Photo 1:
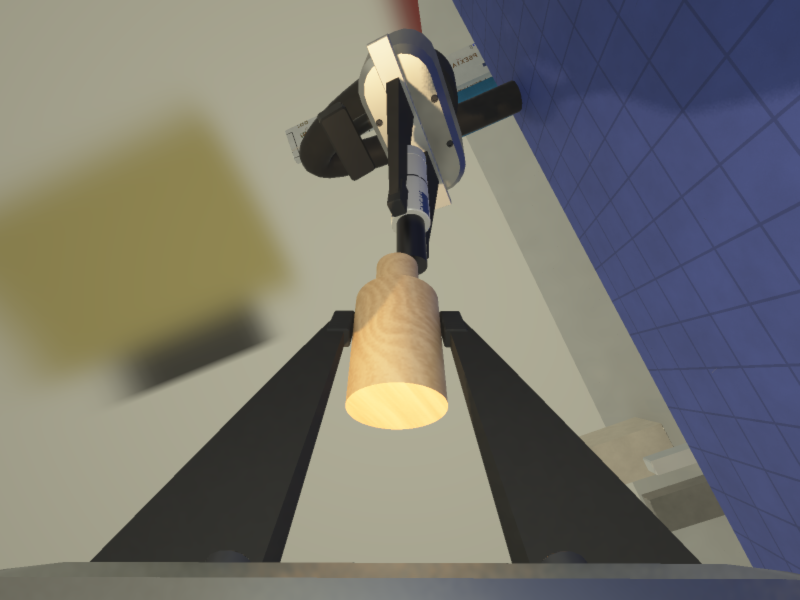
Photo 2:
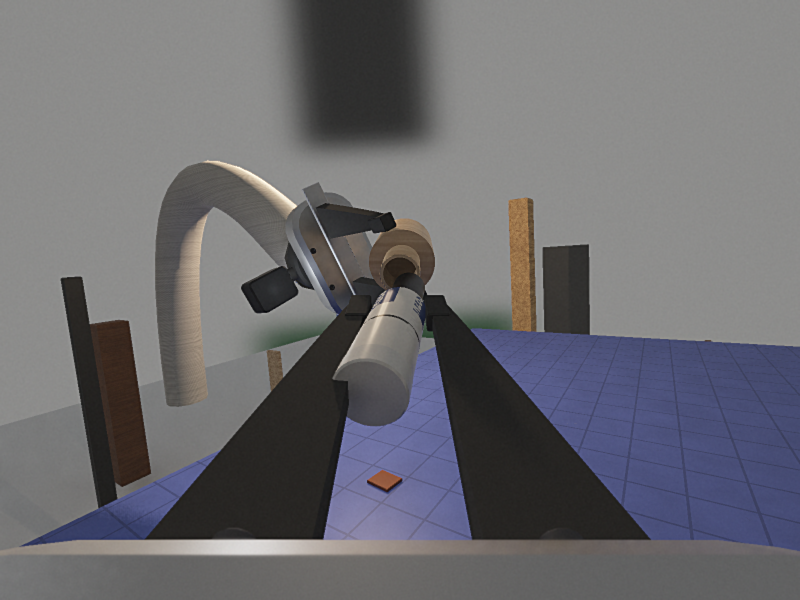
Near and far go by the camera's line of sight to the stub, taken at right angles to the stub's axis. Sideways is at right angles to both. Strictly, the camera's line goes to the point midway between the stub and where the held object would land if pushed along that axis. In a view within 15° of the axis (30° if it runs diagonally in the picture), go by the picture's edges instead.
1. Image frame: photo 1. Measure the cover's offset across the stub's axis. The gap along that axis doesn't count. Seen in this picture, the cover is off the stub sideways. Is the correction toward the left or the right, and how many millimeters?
Toward the right, 7.1 mm
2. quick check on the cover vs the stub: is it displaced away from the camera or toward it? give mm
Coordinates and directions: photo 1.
toward the camera, 2.3 mm
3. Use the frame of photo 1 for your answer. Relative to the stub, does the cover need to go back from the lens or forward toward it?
Back from the lens, 2.3 mm.
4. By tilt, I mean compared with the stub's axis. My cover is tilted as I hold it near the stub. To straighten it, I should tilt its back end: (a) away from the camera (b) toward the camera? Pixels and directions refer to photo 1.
a
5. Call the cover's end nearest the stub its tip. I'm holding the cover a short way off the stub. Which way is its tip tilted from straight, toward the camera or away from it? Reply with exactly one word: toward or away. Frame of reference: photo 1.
away
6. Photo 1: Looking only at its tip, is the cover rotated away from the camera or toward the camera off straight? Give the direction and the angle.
Away from the camera, 6°
